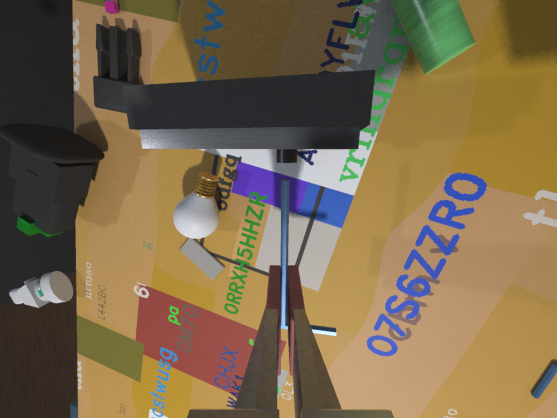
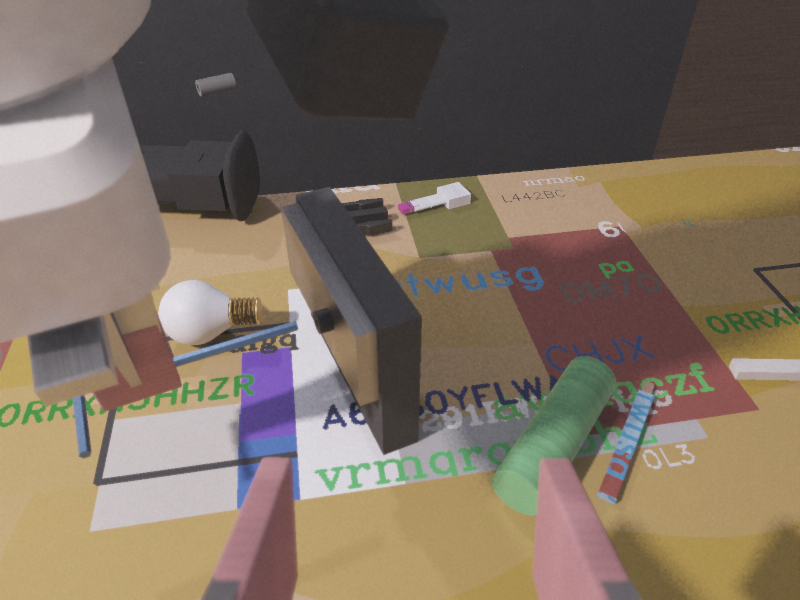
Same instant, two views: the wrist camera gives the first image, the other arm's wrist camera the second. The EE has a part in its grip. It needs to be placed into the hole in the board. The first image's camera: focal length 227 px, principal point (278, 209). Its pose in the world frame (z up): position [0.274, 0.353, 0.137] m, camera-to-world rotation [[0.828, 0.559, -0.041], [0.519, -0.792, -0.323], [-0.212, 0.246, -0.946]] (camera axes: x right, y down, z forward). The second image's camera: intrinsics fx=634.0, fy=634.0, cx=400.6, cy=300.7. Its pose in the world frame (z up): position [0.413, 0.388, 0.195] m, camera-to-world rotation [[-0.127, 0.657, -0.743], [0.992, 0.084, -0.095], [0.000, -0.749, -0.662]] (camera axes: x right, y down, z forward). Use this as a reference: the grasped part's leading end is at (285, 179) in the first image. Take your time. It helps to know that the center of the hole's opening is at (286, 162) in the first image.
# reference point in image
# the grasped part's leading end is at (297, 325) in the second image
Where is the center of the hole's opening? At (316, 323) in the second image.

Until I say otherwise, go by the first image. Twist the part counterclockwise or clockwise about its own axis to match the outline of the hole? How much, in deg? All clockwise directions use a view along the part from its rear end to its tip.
Unclear from this view: somewhere between 25° clockwise and 15° counterclockwise. I'd look again from closer, or from another side.
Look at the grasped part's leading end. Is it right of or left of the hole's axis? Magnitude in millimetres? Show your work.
Tip at (285, 179), hole at (286, 162)
Gap along the axis ≈ 6.6 mm
Pushed straight in, it lands at (285, 162)
Its miss has a component of 1.4 px left
Scale that way ≈ 2.57 px/mm
Offset = 1.4 / 2.57 = 0.5 mm
Final answer: 0.5 mm left
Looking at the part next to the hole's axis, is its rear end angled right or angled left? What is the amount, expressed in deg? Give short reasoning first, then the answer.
Tip at (285, 179)
50 mm back along its center line: (284, 290)
If it were straight, that would be at (284, 290)
The difference has a component of 0.0 px left
At about 2.22 px/mm, that's 0.0 / 2.22 = 0.0 mm
Its rear end leans asin(0.0 / 50) = 0° that way
Final answer: 0°
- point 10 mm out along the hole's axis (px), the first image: (286, 187)
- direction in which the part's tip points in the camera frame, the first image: [0.00, -0.97, -0.25]
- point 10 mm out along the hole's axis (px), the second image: (287, 331)
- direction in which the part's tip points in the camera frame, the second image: [0.91, -0.28, 0.31]
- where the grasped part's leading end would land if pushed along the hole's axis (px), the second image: (315, 319)
